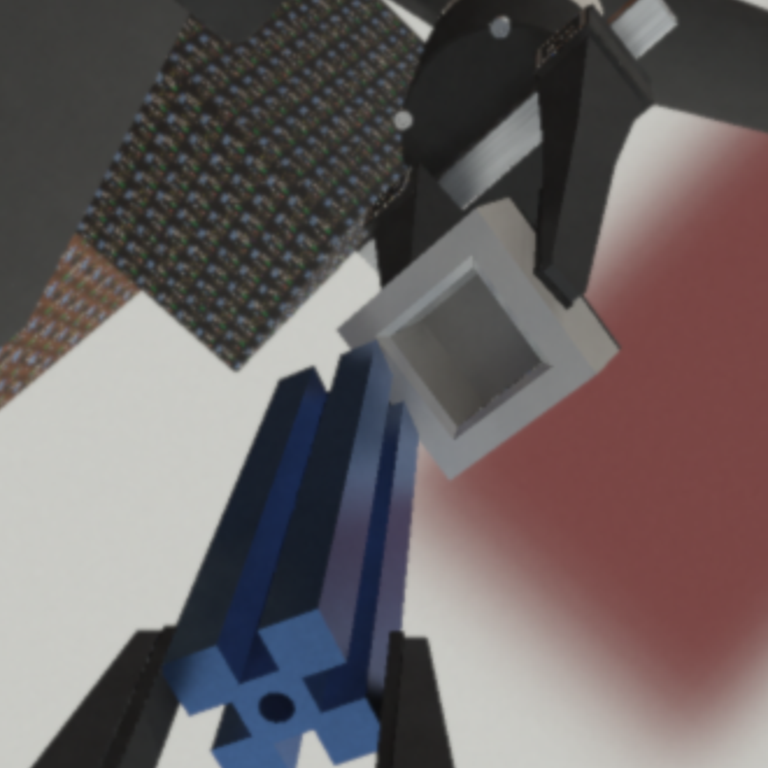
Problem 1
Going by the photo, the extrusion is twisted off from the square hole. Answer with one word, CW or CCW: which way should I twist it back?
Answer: CCW

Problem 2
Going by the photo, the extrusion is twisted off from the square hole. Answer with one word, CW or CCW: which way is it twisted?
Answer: CW

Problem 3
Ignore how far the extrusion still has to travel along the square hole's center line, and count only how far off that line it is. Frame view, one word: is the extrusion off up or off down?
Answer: down

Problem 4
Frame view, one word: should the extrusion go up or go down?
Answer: up

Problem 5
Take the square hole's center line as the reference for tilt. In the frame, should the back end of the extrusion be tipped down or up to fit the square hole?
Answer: up

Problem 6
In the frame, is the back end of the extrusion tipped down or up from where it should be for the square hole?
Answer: down

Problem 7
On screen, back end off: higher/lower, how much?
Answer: Lower, 5°

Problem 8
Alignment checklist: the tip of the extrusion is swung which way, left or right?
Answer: left

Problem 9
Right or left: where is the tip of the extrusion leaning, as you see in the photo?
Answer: left

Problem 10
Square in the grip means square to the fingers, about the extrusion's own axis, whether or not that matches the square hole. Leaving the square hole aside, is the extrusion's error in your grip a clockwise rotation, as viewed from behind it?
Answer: No

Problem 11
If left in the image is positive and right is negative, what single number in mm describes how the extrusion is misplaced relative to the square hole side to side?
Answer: +19.9 mm
